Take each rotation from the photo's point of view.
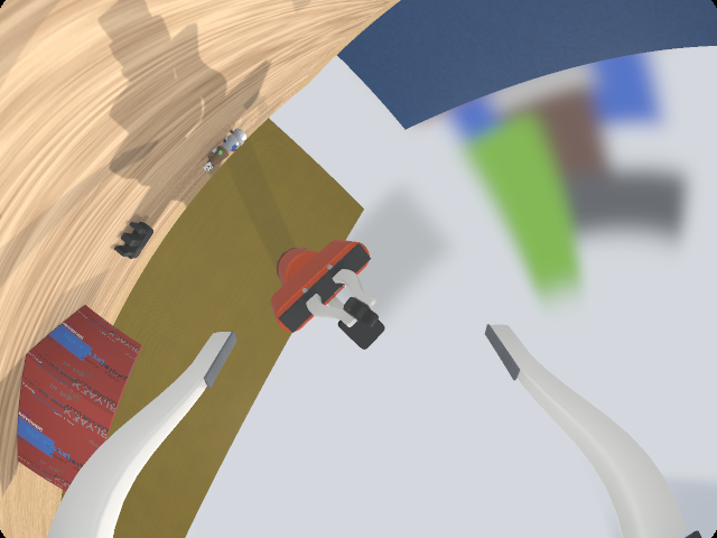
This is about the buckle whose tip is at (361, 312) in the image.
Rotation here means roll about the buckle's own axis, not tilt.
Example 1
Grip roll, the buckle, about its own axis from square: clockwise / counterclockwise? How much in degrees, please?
9.2° counterclockwise
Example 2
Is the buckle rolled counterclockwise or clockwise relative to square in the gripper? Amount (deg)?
9.2° counterclockwise
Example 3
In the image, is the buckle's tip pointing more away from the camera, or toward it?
Toward
